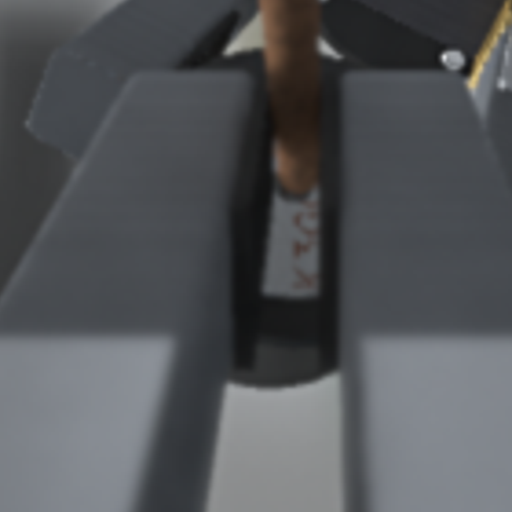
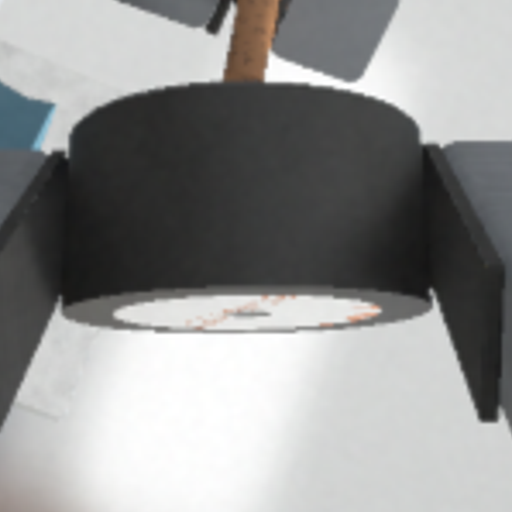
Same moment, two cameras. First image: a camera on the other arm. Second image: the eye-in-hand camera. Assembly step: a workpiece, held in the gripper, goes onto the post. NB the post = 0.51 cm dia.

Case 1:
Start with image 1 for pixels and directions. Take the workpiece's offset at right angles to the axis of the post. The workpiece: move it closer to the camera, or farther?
Closer

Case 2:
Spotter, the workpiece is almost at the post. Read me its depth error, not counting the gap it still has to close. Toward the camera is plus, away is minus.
-1.5 mm

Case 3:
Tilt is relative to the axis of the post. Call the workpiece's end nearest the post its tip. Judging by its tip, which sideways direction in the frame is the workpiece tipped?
Right

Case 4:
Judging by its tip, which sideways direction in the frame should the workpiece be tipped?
Left

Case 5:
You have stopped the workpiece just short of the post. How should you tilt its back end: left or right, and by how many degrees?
Right, 12°

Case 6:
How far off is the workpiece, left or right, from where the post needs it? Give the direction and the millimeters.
1.0 mm left

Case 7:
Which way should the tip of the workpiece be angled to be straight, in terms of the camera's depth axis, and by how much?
Toward the camera, 2°
